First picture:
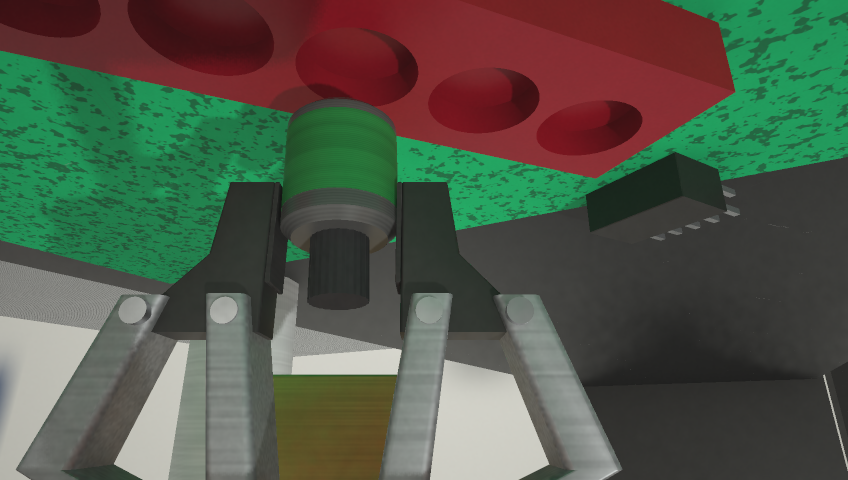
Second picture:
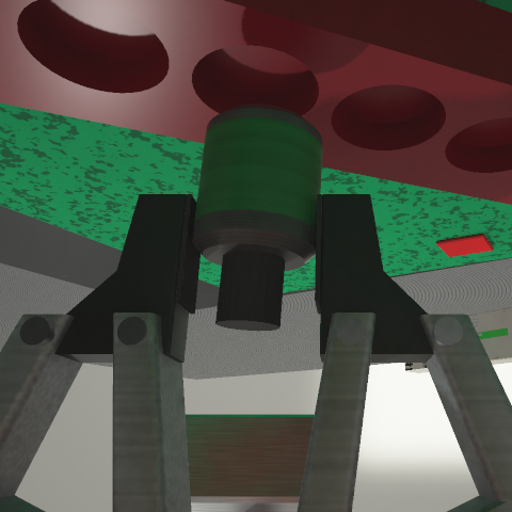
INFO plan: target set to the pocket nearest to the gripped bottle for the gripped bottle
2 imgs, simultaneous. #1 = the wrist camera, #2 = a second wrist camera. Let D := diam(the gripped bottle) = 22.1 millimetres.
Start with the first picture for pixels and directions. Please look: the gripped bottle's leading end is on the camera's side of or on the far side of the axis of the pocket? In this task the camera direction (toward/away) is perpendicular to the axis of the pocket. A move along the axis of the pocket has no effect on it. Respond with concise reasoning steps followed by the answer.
The first picture: leading end at [342, 125], pocket at [357, 71]
The second picture: leading end at [266, 129], pocket at [256, 89]
Let g be the gap along the axis, d the offset away from the first picture's camera, and s the offset to the right in the first picture
s ≈ -2.4 mm
In the first picture it looks 10.8 mm out along the axis: 0.79 g + 0.61 d + 0.01 s = 10.8
In the second picture it looks 7.3 mm out along the axis: 0.81 g - 0.59 d + 0.01 s = 7.3
Solving: g = 11.3 mm, d = 3.1 mm
So: Far side
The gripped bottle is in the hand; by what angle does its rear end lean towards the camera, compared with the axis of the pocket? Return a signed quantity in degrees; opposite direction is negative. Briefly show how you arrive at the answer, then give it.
If it were straight, the gripped bottle would be seen about 58° from end-on
It's seen about 54° from end-on
Its rear end leans 58 - 54 = 4° towards the camera, so its leading end points away from the camera
So: 4
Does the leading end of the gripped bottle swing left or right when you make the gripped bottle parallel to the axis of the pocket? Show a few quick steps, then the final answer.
Leading end at [342, 125]
30 mm back along its center line: [339, 260]
If it were straight, that would be at [334, 263]
The difference has a component of 5.2 px right
At about 5.45 px/mm, that's 5.2 / 5.45 = 1.0 mm
Its rear end leans asin(1.0 / 30) = 2° that way, so its leading end points left
So: Right
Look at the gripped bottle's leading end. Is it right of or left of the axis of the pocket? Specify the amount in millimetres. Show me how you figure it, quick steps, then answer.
Leading end at [342, 125], pocket at [357, 71]
Gap along the axis ≈ 11.3 mm
Pushed straight in, it lands at [345, 79]
Its miss has a component of 11.5 px left
Scale that way ≈ 4.77 px/mm
Offset = 11.5 / 4.77 = 2.4 mm
So: 2.4 mm left
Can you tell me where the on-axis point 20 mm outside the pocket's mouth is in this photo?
[353, 155]
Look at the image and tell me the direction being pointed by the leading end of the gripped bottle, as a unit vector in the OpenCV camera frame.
[-0.04, -0.92, 0.39]
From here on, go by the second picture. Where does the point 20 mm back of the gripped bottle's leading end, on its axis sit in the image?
[257, 227]
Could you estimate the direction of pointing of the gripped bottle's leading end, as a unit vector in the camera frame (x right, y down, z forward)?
[0.04, -0.96, 0.28]
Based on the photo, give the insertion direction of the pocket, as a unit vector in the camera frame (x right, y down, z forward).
[0.00, -0.94, 0.34]
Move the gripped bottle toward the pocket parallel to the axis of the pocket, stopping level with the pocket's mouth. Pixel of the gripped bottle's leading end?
[269, 80]
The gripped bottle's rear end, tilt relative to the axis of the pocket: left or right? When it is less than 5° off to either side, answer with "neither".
neither
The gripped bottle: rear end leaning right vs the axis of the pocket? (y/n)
No
